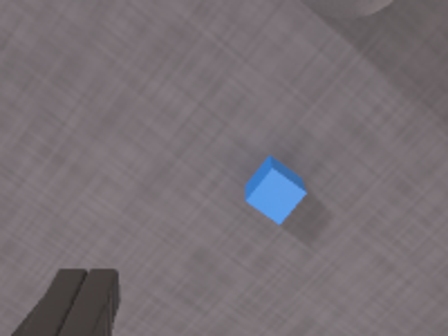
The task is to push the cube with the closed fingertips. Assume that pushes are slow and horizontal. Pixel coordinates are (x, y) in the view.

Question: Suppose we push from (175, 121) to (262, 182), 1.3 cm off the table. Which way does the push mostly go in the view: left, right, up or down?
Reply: right

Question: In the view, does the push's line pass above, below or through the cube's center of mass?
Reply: Through it

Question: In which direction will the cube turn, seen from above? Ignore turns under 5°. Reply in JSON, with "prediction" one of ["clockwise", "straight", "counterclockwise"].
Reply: {"prediction": "straight"}
